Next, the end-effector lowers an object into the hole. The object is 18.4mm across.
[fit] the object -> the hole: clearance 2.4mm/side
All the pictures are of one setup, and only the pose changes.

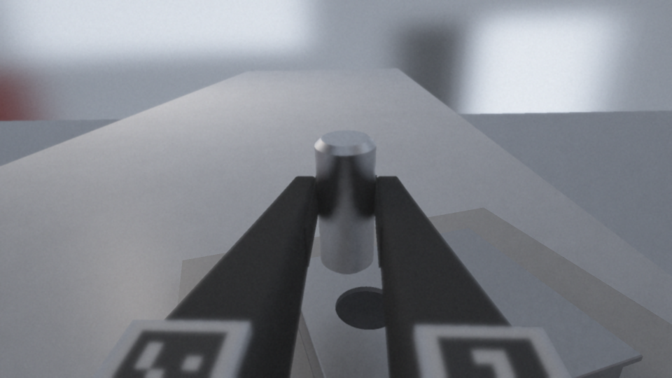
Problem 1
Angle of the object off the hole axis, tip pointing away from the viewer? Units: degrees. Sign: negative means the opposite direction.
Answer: 4
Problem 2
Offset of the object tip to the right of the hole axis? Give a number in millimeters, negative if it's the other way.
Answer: -7.1

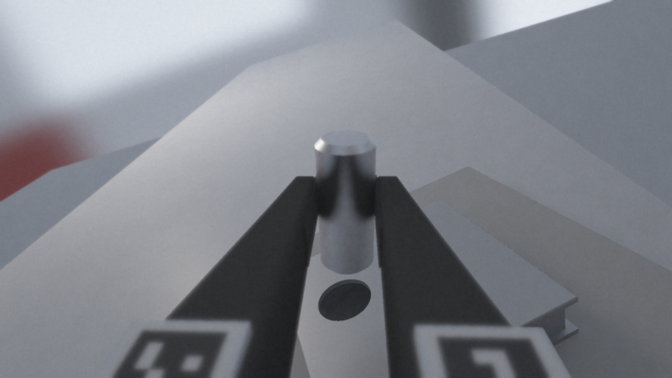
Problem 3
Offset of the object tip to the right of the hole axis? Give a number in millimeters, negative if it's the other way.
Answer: 6.1

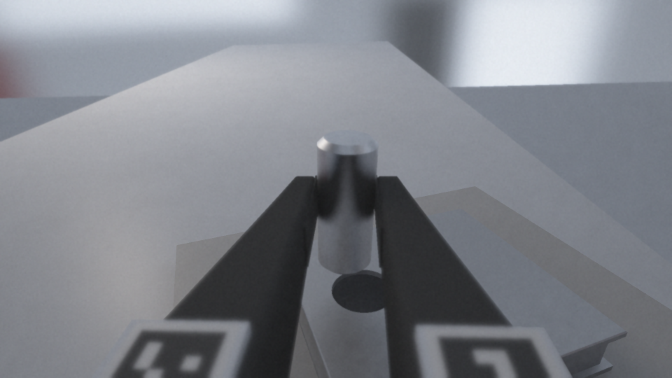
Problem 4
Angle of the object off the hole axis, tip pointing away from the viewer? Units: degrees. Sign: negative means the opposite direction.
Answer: 0
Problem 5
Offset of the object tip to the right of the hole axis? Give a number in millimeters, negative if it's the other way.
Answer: -6.6

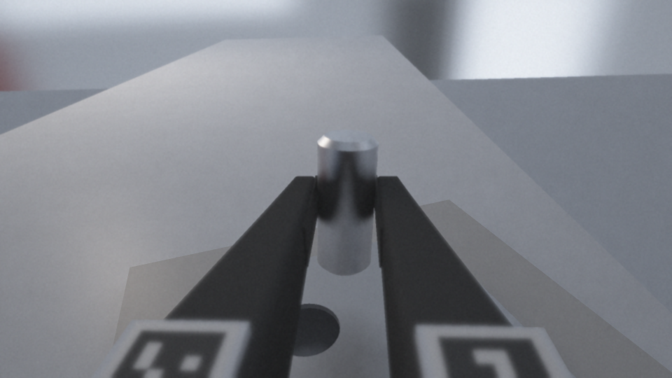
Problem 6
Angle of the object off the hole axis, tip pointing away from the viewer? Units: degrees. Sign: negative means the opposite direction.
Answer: -5
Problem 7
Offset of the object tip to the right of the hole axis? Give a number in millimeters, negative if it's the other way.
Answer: 13.9

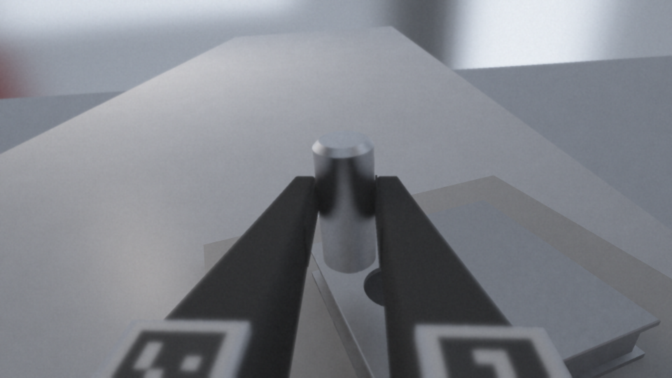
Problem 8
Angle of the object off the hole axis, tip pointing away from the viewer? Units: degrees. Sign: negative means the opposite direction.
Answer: 0
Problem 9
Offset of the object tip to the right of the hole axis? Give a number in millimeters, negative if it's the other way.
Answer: -15.8

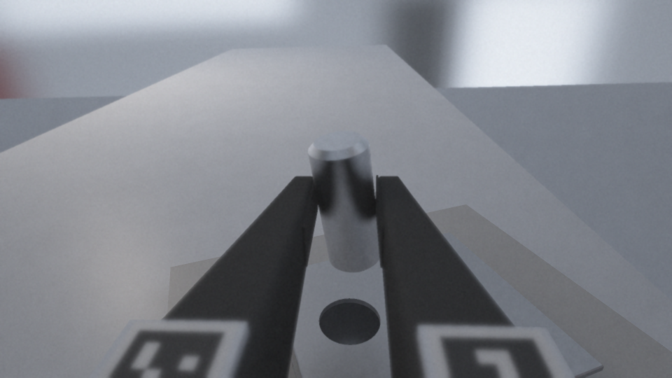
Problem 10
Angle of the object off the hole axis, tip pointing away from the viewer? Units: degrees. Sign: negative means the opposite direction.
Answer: 4
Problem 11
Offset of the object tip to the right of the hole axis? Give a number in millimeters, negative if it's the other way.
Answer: 2.3

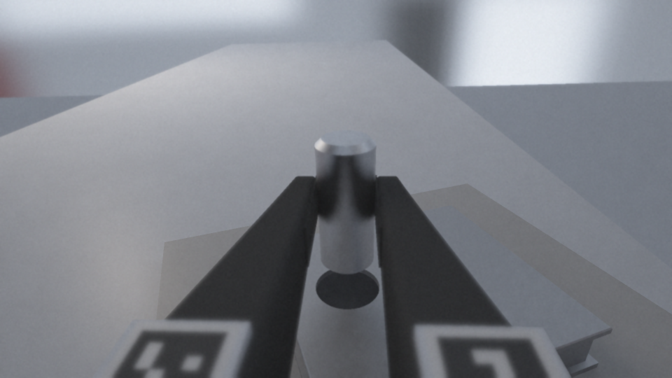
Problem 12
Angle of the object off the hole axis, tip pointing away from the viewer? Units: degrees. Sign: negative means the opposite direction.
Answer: 0
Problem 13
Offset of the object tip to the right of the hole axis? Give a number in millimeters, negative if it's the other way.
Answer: 0.0

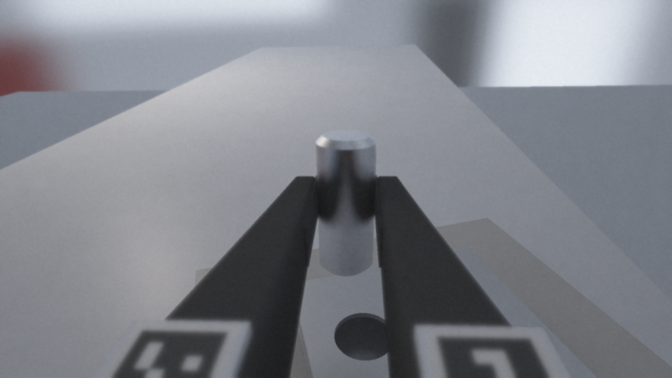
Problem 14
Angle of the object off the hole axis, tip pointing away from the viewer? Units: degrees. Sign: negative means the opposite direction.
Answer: -5
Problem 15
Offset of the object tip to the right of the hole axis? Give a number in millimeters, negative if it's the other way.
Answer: -6.4
